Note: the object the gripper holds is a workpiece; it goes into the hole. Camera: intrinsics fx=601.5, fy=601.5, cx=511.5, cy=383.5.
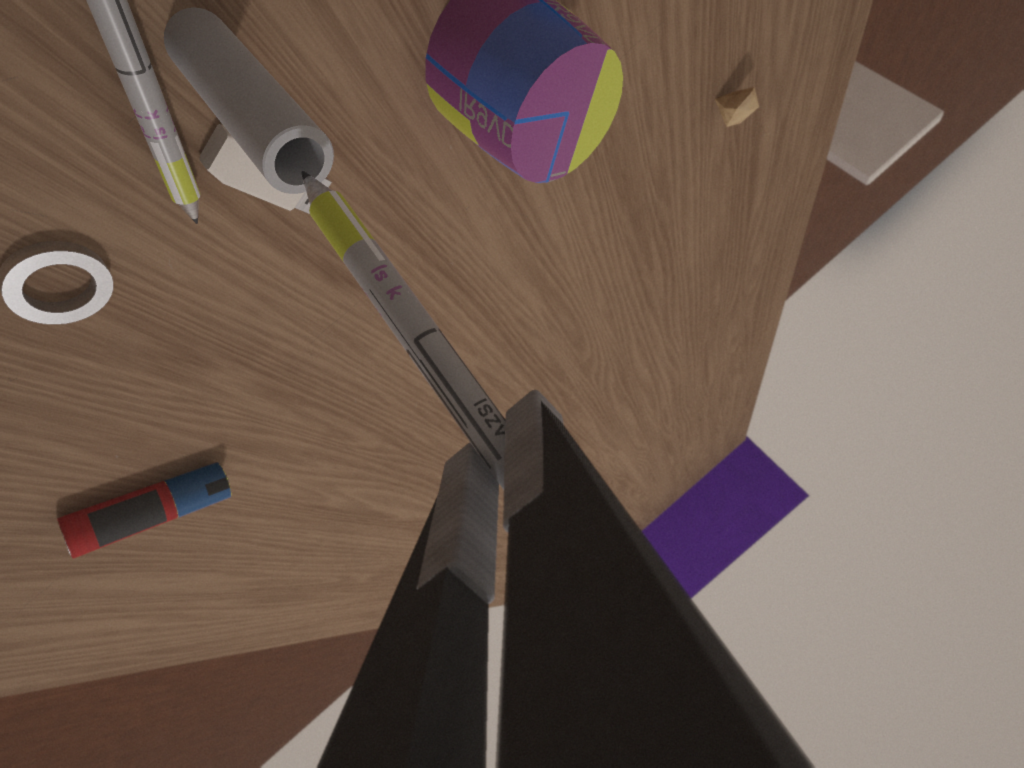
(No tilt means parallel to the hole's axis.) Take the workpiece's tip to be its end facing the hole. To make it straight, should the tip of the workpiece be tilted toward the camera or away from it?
The tip should be tilted 10° away from the camera.
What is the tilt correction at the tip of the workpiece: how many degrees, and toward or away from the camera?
10° away from the camera
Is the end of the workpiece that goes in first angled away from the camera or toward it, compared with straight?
toward
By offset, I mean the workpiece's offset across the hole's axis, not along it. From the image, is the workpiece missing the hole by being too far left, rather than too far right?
Yes
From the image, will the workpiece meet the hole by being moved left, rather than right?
No
